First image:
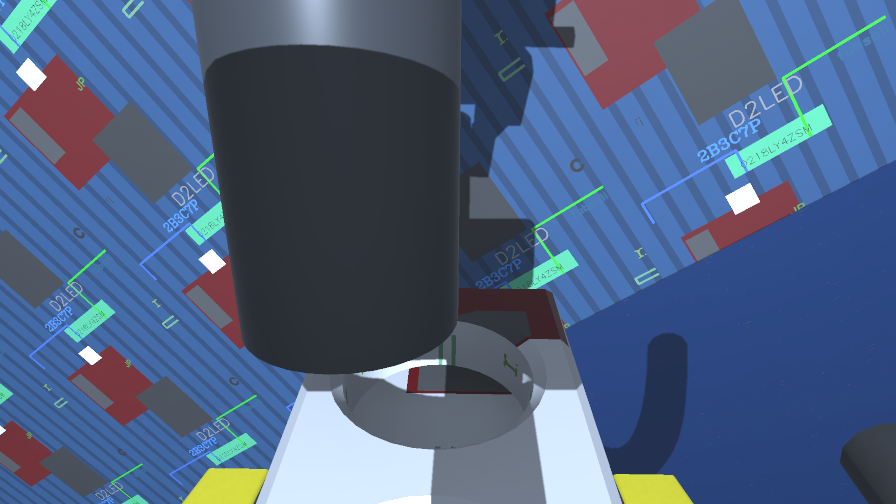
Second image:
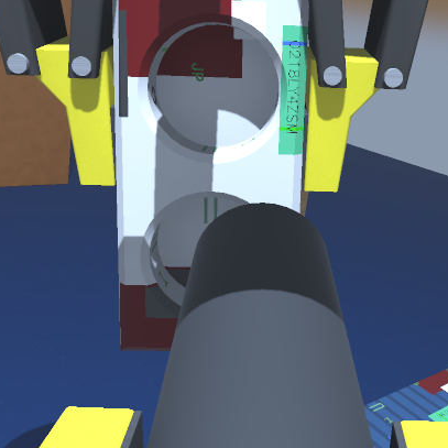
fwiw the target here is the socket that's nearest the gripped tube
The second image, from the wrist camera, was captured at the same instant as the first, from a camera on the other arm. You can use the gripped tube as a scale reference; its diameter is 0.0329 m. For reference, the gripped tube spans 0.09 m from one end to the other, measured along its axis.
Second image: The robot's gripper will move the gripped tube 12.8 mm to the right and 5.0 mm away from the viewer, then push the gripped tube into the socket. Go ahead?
No. That move goes the wrong way. Swing the gripped tube's back end 7° toward the viewer, pivoting on its tip. Move the gripped tube 12.8 mm to the left and 5.0 mm away from the viewer. Then slide it straight in.
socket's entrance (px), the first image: (438, 364)
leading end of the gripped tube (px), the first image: (353, 315)
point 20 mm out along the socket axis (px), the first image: (438, 262)
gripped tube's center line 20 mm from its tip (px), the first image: (344, 189)
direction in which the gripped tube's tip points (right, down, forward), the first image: [0.00, 0.94, 0.34]
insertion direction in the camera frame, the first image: [-0.01, 0.89, 0.45]
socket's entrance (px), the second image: (210, 259)
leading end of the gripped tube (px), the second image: (261, 265)
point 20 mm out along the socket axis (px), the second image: (202, 290)
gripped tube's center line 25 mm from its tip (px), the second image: (261, 325)
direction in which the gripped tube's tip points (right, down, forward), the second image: [-0.04, -0.33, 0.94]
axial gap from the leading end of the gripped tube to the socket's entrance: 12.4 mm
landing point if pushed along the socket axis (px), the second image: (261, 247)
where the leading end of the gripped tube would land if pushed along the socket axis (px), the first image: (358, 377)
